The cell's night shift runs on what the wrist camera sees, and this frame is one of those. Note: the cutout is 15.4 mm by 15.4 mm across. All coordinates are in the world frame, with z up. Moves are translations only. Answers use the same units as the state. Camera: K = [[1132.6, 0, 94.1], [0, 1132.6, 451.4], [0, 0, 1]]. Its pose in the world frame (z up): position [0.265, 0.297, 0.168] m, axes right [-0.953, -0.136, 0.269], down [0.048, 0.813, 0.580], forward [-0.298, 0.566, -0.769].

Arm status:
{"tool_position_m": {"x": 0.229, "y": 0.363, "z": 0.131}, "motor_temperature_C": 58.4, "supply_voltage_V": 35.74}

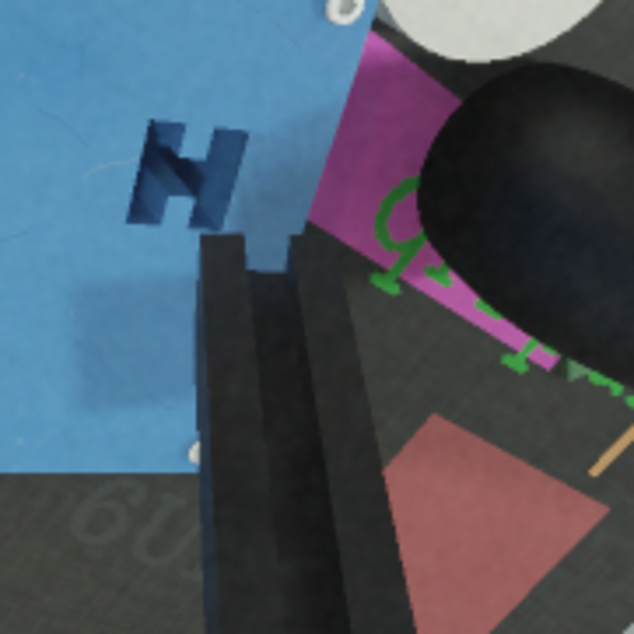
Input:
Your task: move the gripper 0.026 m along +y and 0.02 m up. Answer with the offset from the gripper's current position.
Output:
{"x": 0.000, "y": 0.026, "z": 0.020}
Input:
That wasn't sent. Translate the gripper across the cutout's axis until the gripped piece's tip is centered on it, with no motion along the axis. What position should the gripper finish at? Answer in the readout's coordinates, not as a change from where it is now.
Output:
{"x": 0.224, "y": 0.366, "z": 0.131}
